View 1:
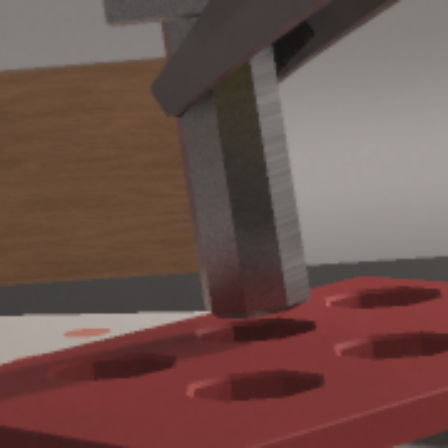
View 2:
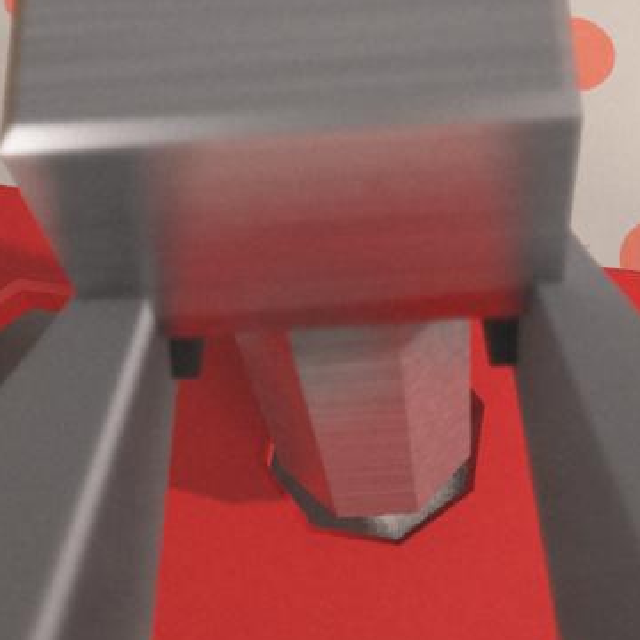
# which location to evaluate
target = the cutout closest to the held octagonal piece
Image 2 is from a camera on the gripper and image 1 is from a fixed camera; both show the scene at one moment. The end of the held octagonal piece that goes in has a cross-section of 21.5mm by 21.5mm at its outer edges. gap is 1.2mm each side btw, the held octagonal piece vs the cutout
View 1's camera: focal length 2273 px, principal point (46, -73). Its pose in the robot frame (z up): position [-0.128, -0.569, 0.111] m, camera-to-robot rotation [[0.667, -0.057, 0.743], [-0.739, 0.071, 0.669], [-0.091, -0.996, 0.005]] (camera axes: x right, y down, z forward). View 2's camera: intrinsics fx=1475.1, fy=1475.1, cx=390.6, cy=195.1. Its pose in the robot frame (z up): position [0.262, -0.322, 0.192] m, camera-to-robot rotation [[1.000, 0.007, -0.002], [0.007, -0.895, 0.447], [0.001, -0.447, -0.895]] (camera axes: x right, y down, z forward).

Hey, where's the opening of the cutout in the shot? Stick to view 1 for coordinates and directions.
(255, 330)
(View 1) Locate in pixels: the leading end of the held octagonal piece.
(258, 307)
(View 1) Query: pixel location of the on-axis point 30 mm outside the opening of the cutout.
(242, 190)
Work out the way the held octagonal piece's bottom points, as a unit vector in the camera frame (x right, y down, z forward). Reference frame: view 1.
[0.15, 0.99, 0.01]
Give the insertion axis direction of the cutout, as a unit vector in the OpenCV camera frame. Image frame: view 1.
[0.09, 1.00, -0.01]
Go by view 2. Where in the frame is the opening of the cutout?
(370, 431)
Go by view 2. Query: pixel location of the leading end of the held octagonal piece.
(374, 427)
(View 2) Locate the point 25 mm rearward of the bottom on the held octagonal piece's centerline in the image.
(360, 341)
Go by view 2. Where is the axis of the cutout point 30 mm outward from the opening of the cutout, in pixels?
(367, 340)
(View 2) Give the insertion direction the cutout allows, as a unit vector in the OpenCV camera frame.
[0.00, 0.45, 0.89]
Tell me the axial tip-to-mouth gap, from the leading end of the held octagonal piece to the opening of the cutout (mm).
4.8
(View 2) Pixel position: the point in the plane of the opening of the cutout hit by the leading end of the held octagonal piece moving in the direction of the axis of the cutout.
(375, 439)
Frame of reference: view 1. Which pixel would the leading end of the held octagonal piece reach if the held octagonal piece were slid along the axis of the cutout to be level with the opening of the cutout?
(260, 329)
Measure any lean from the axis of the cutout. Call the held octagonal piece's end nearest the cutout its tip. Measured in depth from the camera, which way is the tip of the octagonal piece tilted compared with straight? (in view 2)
Toward the camera
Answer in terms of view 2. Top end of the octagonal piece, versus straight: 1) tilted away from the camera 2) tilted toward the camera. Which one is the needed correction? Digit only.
2
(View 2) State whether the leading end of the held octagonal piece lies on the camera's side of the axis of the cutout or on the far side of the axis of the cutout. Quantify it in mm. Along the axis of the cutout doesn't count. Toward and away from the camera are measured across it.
1.1 mm to the camera's side
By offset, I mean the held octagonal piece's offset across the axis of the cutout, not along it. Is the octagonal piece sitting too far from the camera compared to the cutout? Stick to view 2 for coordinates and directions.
No
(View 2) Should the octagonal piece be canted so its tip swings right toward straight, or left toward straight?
Left
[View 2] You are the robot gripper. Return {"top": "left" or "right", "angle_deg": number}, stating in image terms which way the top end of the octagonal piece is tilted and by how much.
{"top": "left", "angle_deg": 3}
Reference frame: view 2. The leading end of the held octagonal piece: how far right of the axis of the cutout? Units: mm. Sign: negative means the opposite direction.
0.5
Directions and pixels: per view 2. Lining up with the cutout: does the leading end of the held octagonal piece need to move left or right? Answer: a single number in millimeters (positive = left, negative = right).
0.5
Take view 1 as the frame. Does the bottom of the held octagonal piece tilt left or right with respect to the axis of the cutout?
right
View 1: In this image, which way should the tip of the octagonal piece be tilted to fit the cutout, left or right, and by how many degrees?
Left, 4 degrees
